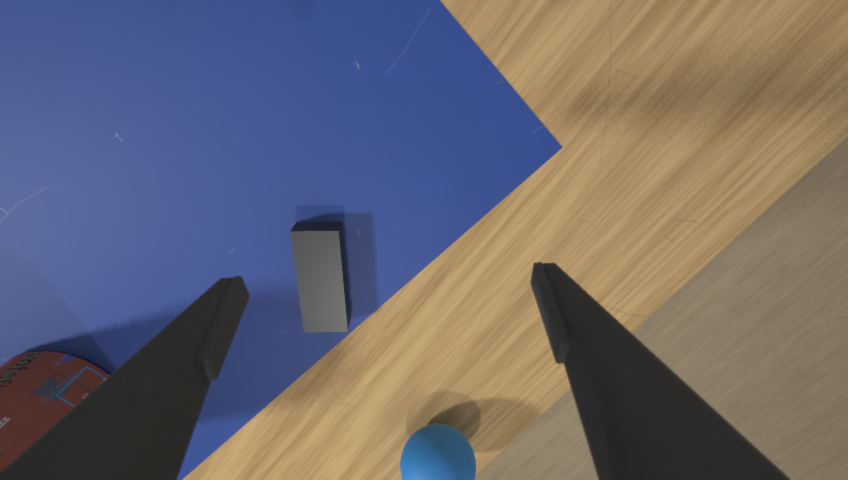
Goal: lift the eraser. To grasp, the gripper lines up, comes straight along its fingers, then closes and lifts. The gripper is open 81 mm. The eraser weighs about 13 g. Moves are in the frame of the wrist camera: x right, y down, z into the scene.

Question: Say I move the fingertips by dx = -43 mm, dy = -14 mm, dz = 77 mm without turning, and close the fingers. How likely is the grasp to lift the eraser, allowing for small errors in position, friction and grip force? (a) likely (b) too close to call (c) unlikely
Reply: c

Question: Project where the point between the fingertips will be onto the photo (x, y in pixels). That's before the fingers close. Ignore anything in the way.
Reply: (309, 234)

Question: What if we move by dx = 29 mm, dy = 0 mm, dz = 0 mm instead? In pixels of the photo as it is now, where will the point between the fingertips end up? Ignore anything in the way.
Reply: (491, 278)

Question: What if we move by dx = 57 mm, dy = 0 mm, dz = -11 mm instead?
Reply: (605, 282)

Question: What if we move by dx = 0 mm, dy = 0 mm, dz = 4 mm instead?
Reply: (390, 277)

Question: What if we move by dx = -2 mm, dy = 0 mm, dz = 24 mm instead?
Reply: (387, 272)
